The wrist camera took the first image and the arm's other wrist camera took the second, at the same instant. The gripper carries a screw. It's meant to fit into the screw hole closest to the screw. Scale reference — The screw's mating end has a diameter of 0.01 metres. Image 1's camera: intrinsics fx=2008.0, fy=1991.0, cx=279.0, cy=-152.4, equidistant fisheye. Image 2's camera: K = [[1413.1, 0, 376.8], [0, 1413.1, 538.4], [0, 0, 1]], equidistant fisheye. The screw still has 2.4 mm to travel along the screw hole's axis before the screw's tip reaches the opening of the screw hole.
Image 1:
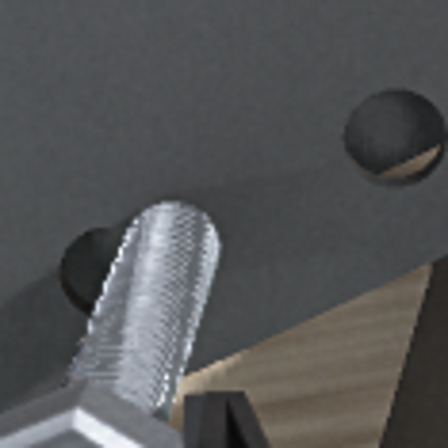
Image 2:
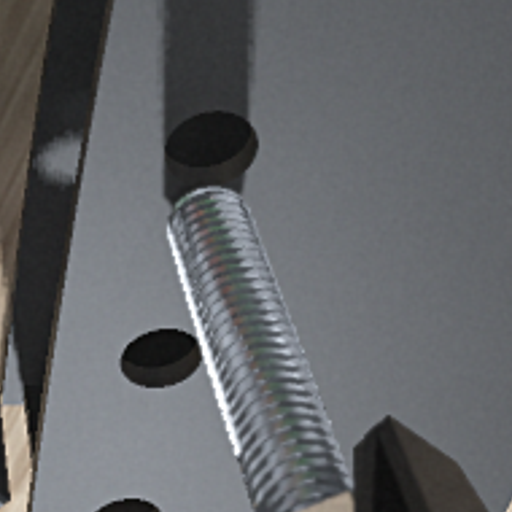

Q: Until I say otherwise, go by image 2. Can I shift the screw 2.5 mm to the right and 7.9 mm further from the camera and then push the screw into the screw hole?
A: No. That move goes the wrong way. Tilt the screw's back end 3° to the left and 4° further from the camera, pivoting on its leading end. Shift the screw 2.5 mm to the right and 7.9 mm nearer to the camera. Then slide it straight in.
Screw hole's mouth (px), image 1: (110, 274)
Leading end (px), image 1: (174, 243)
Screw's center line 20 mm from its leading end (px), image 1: (146, 316)
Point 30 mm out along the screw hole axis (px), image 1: (84, 385)
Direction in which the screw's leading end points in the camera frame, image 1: [0.08, -0.17, 0.98]
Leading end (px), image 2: (207, 218)
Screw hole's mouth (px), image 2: (211, 149)
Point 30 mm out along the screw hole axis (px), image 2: (261, 331)
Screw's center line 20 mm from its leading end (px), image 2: (244, 326)
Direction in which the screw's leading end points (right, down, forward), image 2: [-0.28, -0.73, 0.62]
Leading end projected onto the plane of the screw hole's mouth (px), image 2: (204, 205)
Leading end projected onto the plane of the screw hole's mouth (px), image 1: (175, 236)
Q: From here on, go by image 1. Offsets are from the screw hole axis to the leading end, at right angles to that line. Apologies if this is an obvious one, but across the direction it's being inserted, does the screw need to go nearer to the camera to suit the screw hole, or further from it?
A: further
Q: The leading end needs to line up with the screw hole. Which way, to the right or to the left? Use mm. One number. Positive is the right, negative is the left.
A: -6.0
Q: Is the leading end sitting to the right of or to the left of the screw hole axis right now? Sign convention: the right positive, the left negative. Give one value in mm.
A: 6.0
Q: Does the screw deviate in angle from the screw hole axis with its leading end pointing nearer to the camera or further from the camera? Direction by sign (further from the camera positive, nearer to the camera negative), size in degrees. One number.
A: -2
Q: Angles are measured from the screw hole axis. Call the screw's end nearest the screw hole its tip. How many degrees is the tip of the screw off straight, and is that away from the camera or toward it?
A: 2°, toward the camera
